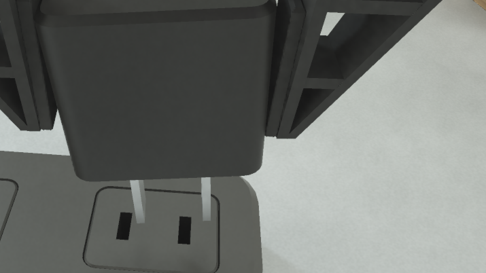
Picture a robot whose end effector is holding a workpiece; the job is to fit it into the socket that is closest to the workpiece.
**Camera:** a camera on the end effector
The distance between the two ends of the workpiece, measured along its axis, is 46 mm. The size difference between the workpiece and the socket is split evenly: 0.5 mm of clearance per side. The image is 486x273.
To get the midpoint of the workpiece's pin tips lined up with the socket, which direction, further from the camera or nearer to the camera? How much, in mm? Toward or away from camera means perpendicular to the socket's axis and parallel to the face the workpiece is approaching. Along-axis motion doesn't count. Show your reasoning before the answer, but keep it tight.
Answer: Bottom at [173, 211], socket at [154, 227]
Gap along the axis ≈ 8.0 mm
Pushed straight in, it lands at [172, 235]
Its miss has a component of 7.2 px nearer to the camera
Scale that way ≈ 3.77 px/mm
Offset = 7.2 / 3.77 = 1.9 mm
Answer: Further, 1.9 mm

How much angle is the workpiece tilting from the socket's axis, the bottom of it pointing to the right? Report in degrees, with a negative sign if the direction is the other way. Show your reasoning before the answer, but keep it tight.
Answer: Bottom at [173, 211]
30 mm back along its center line: [163, 83]
If it were straight, that would be at [181, 85]
The difference has a component of 18.1 px to the left
At about 6.45 px/mm, that's 18.1 / 6.45 = 2.8 mm
Its back end leans asin(2.8 / 30) = 5° that way, so its bottom points to the right
Answer: 5

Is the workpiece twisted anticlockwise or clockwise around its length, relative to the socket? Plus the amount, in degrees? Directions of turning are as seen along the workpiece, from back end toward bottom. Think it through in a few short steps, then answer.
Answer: Across its bottom, its midline runs from [137, 212] to [209, 209]
Matched to the socket, that would run from [138, 210] to [209, 211]
So it's rolled about 4° anticlockwise
Answer: Anticlockwise, 4°

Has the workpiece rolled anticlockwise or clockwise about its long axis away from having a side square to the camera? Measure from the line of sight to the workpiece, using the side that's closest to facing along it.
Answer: Clockwise

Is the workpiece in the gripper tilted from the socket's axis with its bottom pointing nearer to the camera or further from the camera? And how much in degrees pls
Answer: Nearer, 1°

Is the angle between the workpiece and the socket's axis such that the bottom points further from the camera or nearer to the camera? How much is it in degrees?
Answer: Nearer, 1°
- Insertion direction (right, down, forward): [-0.05, 0.67, 0.74]
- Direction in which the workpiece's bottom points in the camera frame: [0.04, 0.69, 0.73]
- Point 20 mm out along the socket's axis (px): [155, 159]
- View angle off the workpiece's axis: 42°
